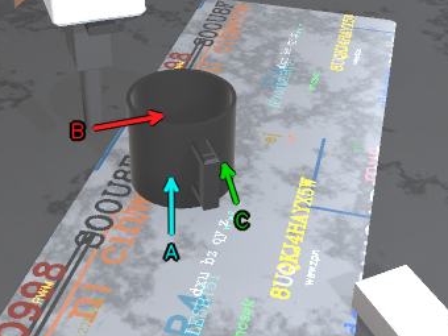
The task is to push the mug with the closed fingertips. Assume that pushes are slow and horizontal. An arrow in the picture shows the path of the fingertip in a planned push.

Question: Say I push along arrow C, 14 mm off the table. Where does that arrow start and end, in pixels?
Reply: From (236, 202) to (224, 165)

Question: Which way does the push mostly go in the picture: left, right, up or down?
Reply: up

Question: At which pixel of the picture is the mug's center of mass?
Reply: (184, 147)

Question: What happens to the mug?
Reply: It slides, and turns counterclockwise by about 25° (seen from above).
